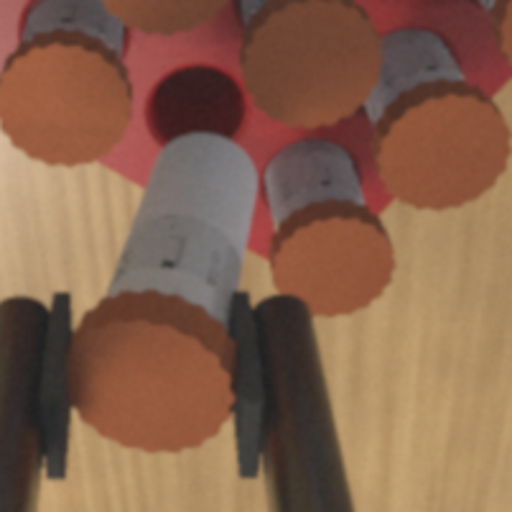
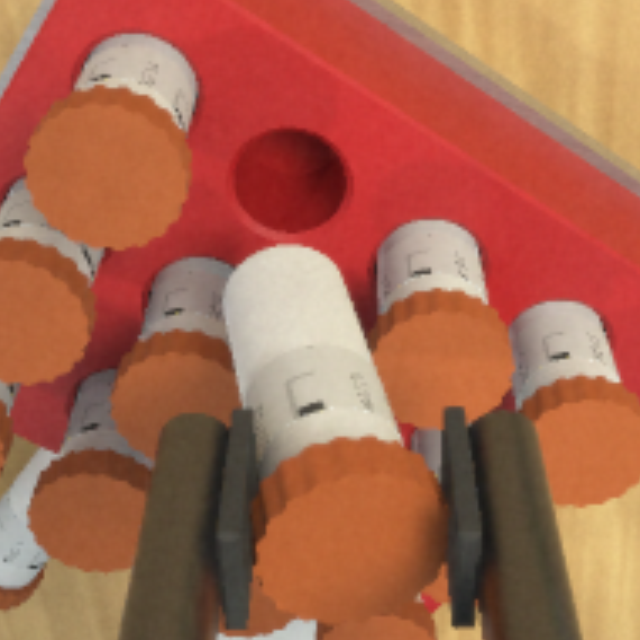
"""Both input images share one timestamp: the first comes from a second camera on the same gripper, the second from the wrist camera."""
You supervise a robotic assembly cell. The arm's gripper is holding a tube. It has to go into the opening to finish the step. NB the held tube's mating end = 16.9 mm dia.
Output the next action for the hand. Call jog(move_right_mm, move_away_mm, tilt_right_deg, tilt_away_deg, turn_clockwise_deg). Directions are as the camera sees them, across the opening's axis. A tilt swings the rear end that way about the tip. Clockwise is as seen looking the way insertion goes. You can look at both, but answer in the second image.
jog(-0.3, -2.6, -11, 1, 0)
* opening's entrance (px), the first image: (197, 112)
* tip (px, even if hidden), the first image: (205, 176)
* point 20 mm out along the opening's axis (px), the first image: (203, 167)
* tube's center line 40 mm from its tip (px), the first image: (161, 337)
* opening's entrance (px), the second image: (289, 186)
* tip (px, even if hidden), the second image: (283, 295)
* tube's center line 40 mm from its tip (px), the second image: (337, 488)
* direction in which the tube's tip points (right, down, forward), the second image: [-0.20, -0.54, 0.82]
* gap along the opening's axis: 27.3 mm
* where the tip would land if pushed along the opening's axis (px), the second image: (290, 201)
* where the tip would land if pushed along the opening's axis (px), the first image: (198, 99)

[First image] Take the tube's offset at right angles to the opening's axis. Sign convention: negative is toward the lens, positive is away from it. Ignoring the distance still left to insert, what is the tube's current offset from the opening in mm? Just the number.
-2.6

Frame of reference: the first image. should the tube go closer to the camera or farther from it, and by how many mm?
farther from the camera, 2.6 mm
